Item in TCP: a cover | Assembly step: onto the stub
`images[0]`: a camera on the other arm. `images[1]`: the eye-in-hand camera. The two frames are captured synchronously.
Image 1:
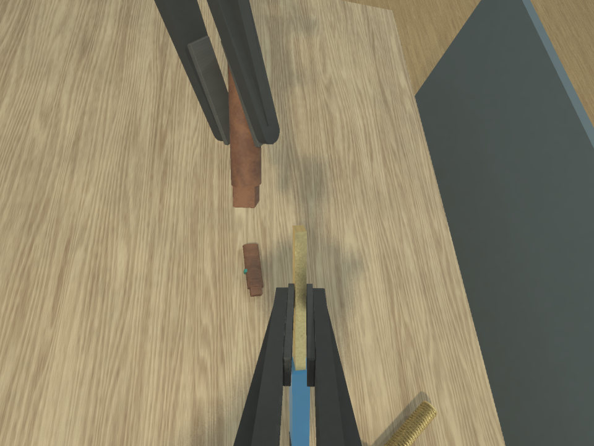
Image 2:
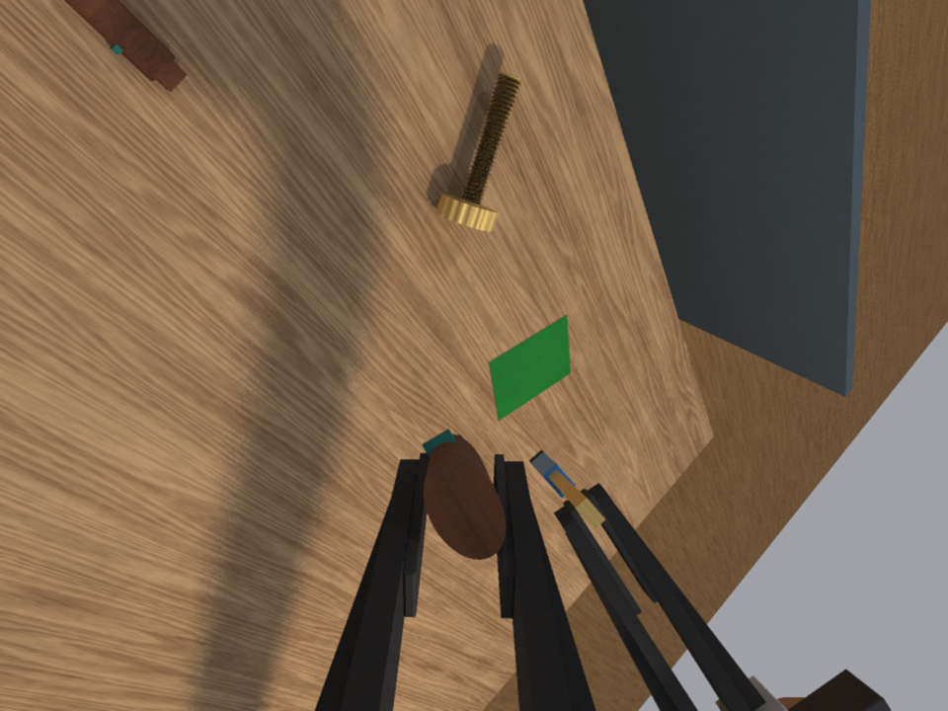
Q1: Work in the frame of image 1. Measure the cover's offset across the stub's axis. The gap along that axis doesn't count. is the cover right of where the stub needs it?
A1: no
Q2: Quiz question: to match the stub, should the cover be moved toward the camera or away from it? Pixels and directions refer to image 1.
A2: Toward it
